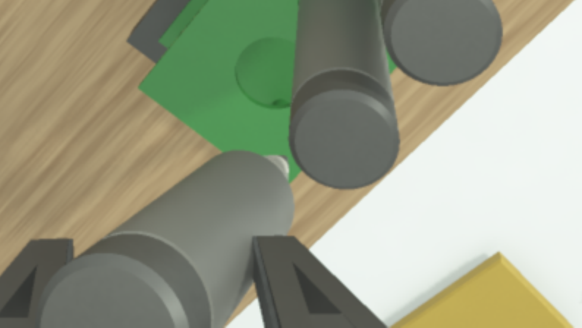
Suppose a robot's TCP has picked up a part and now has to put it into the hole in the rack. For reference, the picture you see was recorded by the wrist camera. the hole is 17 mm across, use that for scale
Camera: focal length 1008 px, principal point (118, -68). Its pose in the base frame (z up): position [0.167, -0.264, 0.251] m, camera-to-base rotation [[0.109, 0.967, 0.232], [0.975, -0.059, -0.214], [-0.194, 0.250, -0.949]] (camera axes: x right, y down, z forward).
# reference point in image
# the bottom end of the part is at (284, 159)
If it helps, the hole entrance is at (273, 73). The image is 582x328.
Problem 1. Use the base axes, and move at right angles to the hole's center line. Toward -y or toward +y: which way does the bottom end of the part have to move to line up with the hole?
-y
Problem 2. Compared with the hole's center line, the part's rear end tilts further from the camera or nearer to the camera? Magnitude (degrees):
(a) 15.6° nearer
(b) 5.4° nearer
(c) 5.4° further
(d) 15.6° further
a
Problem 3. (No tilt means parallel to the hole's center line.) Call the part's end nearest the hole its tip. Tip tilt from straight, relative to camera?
15.6° away from the camera.
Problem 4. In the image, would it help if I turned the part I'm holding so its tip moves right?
No
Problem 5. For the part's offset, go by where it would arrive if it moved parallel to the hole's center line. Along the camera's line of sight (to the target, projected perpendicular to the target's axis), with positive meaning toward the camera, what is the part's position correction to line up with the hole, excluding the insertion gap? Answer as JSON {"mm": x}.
{"mm": 4}
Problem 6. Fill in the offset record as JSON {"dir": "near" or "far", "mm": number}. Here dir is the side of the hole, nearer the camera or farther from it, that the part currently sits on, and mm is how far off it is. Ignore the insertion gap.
{"dir": "far", "mm": 4}
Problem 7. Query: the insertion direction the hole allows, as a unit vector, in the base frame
[0.00, 0.00, -1.00]
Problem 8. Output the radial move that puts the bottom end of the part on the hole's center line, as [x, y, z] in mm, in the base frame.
[-4.3, -3.1, 0.0]
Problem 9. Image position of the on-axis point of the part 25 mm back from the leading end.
(257, 186)
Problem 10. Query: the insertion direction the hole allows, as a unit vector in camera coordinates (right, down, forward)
[0.19, -0.25, 0.95]
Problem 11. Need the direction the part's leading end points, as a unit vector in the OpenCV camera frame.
[0.33, 0.03, 0.94]
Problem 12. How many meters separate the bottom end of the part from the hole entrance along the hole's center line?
0.032 m
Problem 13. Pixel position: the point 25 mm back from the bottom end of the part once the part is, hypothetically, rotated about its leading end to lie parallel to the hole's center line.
(278, 229)
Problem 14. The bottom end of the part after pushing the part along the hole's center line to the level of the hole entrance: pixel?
(289, 91)
